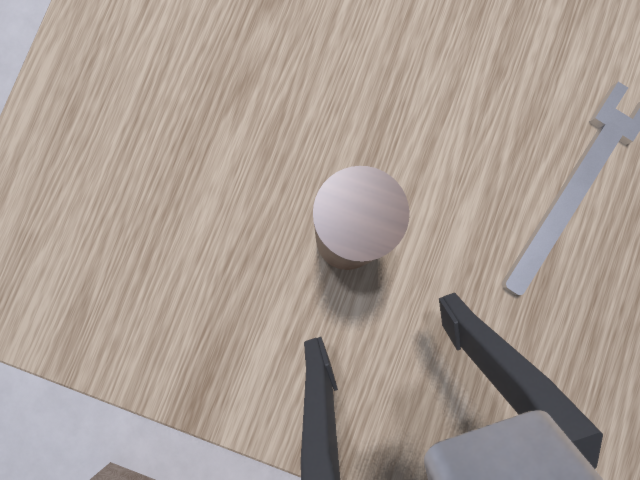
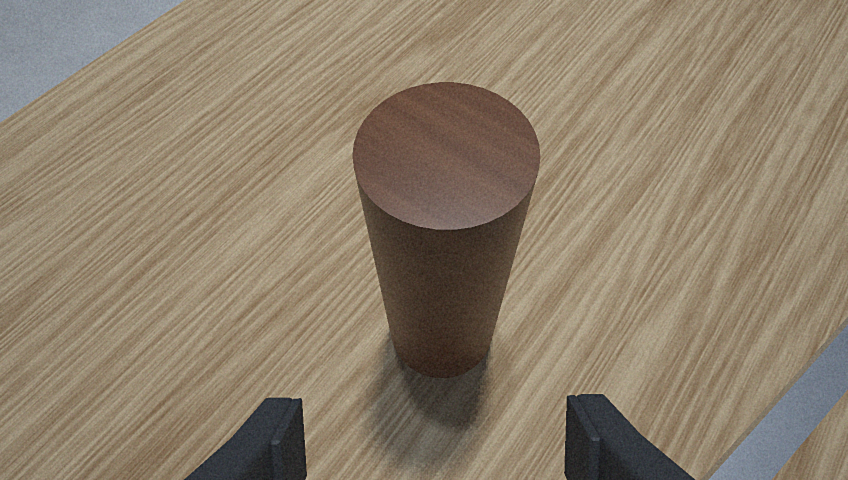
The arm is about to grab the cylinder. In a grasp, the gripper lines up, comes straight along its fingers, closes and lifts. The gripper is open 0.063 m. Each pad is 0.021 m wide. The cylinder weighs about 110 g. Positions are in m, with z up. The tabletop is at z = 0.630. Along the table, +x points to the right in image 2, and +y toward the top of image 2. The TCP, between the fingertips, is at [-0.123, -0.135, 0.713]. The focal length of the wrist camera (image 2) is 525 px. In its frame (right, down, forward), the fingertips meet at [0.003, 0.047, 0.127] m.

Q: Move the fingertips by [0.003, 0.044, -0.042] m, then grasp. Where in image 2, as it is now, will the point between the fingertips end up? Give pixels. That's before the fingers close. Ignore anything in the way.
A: [442, 325]

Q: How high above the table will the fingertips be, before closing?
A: 0.041 m

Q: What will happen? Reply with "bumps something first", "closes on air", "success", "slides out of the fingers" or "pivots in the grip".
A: success

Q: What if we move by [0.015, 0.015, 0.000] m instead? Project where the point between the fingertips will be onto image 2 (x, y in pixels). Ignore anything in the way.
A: [490, 372]

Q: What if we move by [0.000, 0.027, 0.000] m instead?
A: [433, 328]

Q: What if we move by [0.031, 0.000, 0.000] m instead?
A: [562, 435]
